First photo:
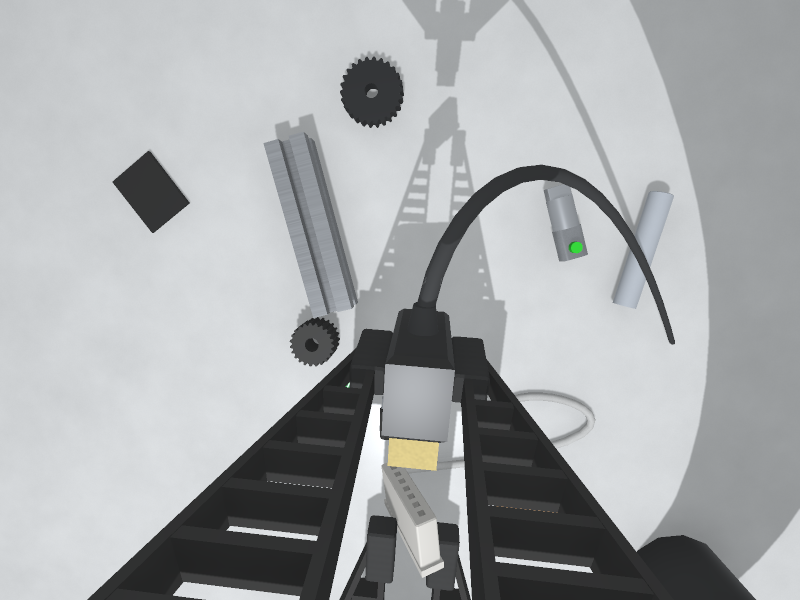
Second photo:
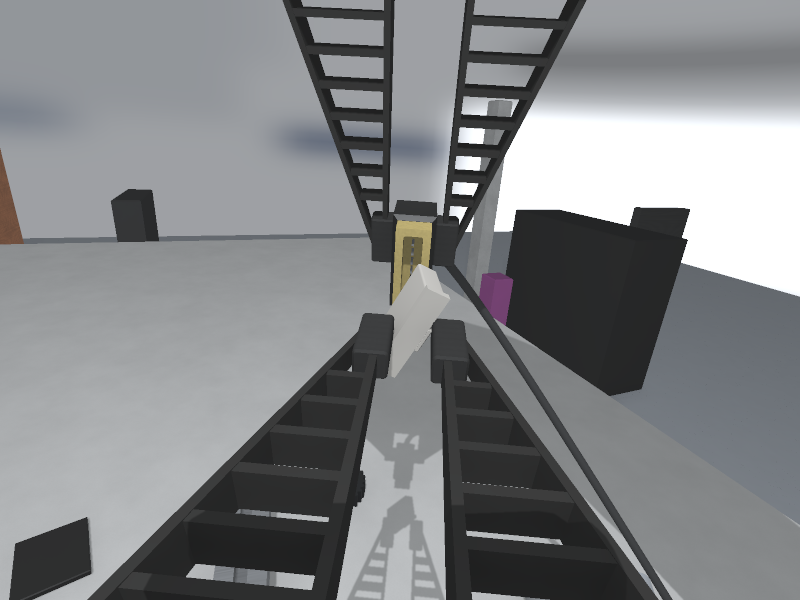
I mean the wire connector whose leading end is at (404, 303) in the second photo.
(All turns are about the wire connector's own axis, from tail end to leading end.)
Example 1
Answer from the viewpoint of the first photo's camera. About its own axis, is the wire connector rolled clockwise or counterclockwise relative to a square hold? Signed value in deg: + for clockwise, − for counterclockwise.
-27.0
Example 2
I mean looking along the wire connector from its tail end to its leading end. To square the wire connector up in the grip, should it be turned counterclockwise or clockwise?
Counterclockwise
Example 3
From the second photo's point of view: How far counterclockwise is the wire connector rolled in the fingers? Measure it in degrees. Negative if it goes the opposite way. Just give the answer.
-27.0
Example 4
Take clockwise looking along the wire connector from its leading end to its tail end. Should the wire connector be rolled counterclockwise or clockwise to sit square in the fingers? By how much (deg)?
Clockwise, 27.0°
